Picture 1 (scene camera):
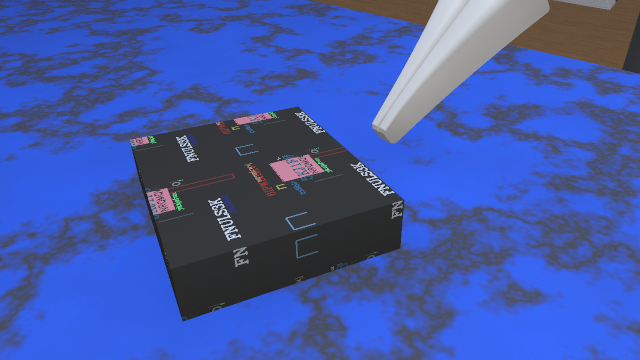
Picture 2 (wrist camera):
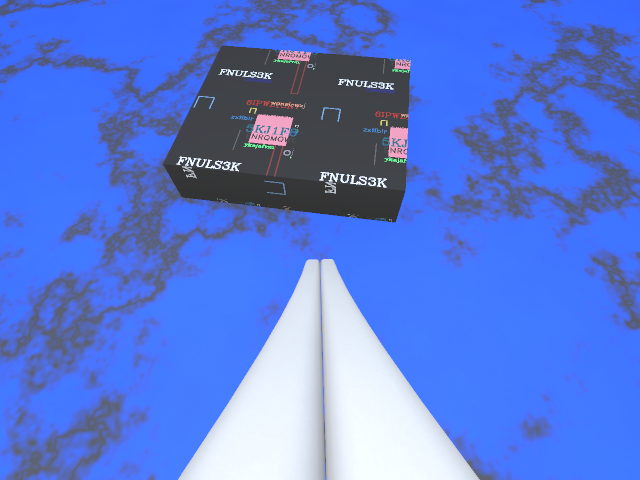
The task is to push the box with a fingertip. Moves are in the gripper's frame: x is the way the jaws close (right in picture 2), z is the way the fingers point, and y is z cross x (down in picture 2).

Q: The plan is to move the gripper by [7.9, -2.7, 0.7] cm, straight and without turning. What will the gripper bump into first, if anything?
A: Nothing
